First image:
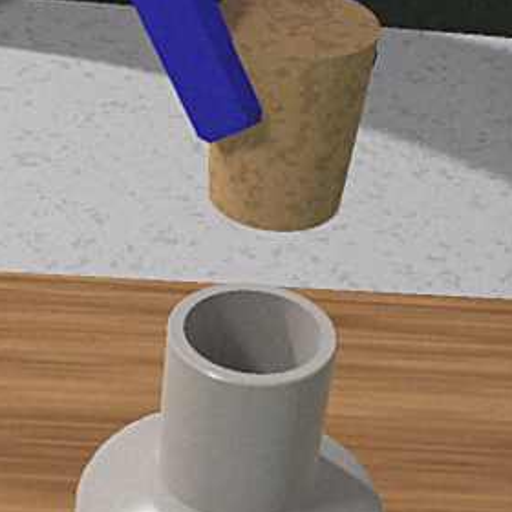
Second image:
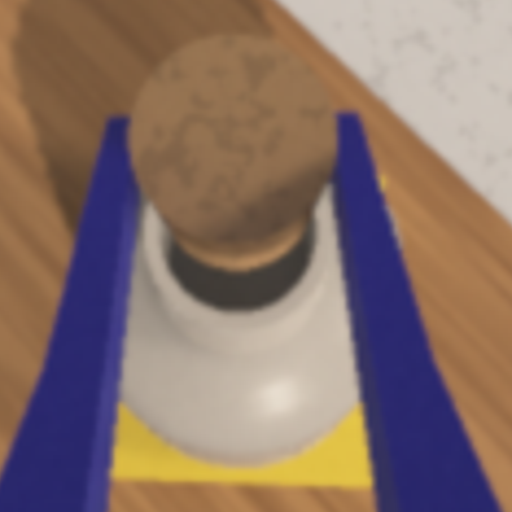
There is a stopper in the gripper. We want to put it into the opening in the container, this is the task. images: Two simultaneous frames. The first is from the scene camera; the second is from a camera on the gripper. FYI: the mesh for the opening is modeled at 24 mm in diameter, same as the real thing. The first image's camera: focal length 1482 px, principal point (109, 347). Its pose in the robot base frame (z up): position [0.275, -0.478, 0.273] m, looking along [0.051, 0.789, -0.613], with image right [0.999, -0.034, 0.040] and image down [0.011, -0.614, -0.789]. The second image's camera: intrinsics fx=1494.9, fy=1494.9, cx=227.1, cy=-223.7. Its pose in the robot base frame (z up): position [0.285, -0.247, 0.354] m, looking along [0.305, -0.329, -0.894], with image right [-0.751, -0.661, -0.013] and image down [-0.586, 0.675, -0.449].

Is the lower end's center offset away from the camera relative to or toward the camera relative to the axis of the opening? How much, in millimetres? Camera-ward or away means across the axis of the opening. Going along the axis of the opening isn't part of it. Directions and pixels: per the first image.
1 mm toward
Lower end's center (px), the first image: (273, 195)
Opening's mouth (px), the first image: (252, 330)
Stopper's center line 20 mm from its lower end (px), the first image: (288, 83)
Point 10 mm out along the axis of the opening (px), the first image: (258, 283)
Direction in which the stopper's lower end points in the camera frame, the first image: [-0.04, 0.79, 0.61]
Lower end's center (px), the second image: (236, 187)
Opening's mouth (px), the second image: (238, 230)
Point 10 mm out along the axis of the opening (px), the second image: (237, 218)
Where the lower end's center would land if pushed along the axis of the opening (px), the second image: (237, 224)
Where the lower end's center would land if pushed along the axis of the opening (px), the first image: (256, 333)
